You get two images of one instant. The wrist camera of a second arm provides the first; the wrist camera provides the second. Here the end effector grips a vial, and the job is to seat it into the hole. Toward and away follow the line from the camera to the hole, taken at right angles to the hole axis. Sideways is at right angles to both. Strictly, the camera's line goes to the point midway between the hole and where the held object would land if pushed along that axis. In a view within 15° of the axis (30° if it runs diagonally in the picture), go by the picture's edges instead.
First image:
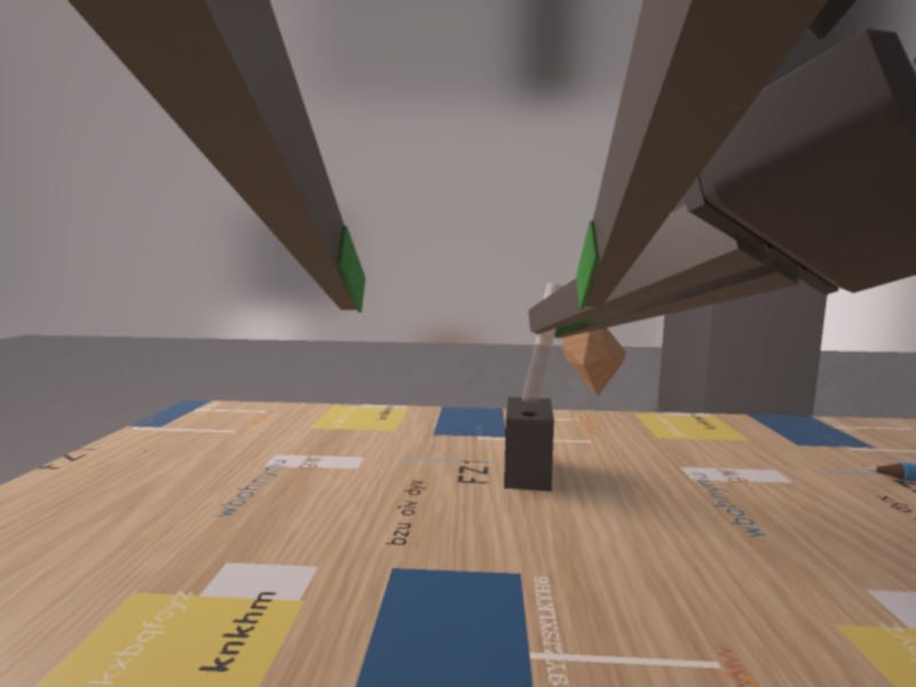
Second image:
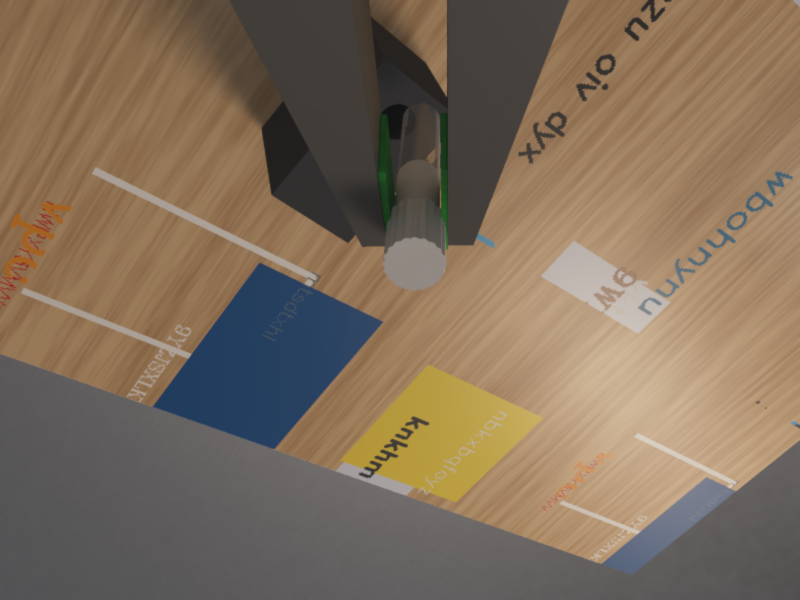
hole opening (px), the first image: (529, 414)
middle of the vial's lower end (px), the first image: (529, 401)
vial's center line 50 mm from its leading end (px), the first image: (550, 313)
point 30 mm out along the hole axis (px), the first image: (531, 362)
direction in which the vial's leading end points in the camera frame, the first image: [-0.23, 0.97, 0.05]
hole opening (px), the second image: (396, 122)
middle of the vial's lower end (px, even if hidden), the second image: (421, 119)
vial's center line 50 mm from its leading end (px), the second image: (416, 220)
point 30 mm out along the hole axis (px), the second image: (422, 177)
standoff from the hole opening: 8.8 mm
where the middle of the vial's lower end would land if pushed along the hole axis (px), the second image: (413, 104)
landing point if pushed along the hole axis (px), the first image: (529, 417)
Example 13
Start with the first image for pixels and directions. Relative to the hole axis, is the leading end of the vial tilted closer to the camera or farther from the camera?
closer
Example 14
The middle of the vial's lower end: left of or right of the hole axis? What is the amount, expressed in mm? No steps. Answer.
left, 0.2 mm
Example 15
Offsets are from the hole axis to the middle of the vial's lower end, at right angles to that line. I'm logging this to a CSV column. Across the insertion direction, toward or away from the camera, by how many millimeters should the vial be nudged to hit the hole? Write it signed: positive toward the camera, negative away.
-6.2
